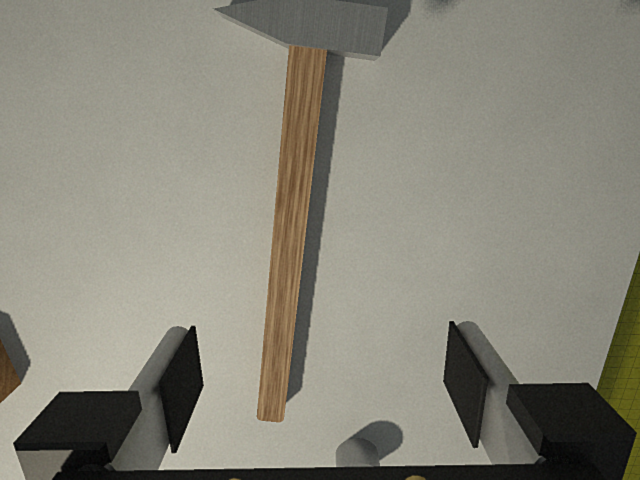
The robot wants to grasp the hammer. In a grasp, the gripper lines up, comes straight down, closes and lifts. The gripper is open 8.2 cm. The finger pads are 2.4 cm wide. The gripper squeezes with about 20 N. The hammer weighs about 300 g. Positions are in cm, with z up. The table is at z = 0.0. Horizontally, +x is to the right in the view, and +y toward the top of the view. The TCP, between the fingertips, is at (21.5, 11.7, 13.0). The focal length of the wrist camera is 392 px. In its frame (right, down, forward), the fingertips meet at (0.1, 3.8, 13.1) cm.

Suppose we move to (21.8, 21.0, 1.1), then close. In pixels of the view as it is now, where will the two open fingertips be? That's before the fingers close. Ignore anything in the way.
(250, 78) and (400, 75)

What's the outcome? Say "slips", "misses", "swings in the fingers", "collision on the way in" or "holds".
holds
